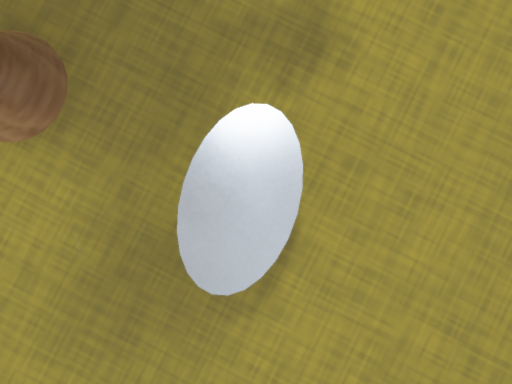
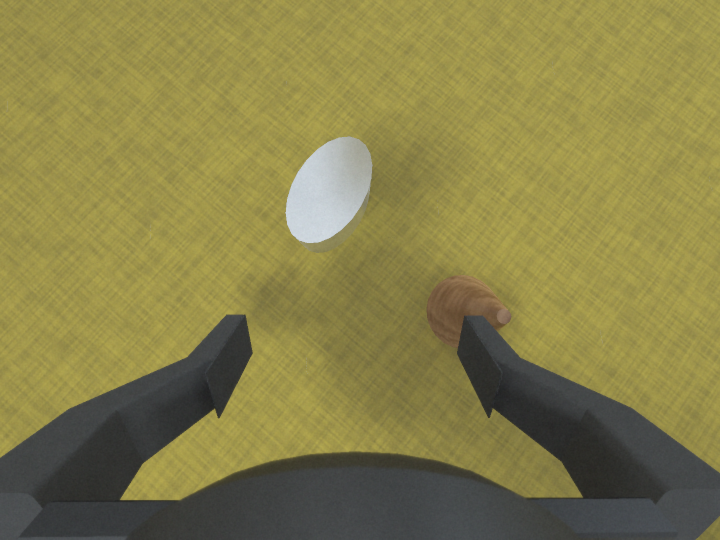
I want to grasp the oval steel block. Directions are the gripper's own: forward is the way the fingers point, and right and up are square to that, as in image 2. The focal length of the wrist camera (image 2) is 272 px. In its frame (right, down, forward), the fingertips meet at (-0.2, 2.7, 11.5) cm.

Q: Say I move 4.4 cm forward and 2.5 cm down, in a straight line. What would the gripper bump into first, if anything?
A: Nothing

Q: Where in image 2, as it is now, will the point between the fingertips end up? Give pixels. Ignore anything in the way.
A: (355, 323)

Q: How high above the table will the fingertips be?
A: 3.1 cm

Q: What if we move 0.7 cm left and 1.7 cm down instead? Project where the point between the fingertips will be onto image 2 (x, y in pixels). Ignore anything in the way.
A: (338, 365)

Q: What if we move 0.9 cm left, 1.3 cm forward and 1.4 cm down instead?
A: (336, 340)

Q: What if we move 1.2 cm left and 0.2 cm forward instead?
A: (326, 331)
